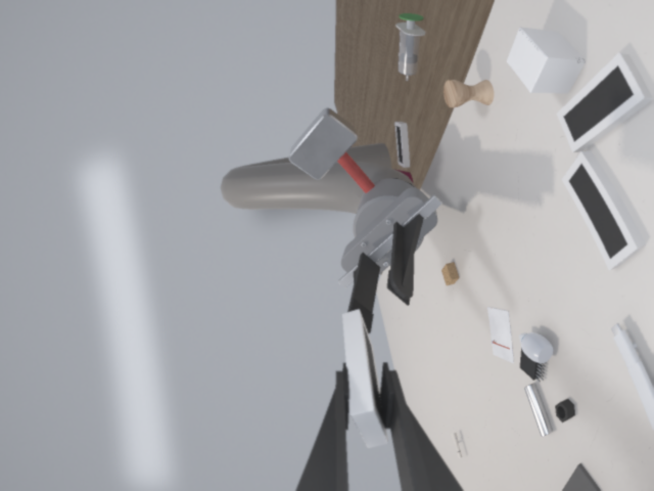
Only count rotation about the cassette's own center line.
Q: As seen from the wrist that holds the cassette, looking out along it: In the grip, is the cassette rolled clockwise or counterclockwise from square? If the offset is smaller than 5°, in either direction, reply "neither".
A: Counterclockwise
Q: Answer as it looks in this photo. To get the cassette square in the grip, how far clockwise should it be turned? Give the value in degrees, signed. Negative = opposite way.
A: +19
